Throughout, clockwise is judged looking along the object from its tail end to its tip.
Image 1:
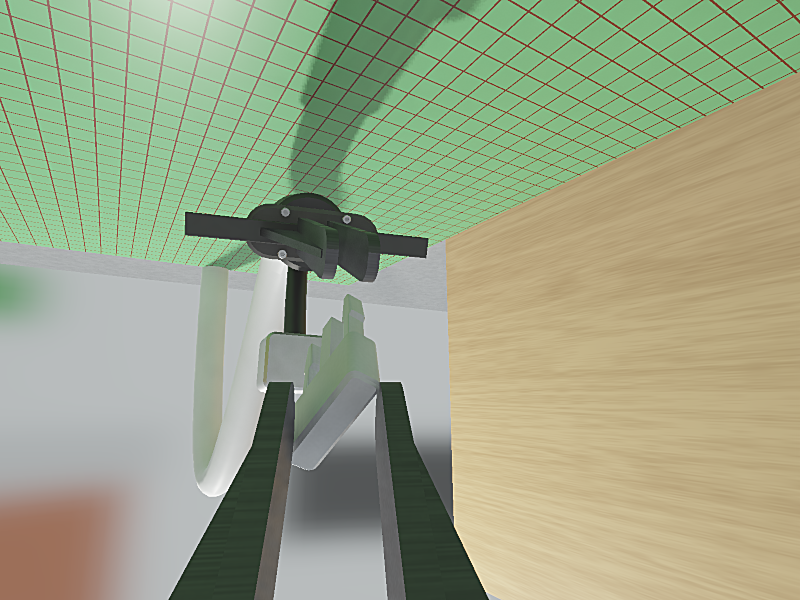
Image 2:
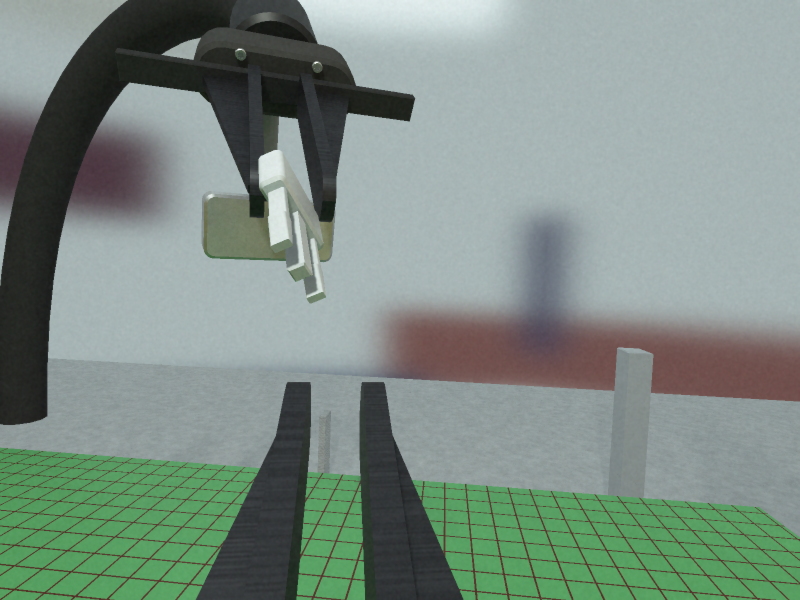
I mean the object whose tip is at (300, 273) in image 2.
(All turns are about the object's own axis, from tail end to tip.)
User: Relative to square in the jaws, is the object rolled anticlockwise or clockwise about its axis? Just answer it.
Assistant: clockwise

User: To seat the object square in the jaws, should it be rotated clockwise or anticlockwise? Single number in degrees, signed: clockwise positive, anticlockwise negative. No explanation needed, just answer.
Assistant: -31

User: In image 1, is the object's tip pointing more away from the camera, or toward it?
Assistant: away
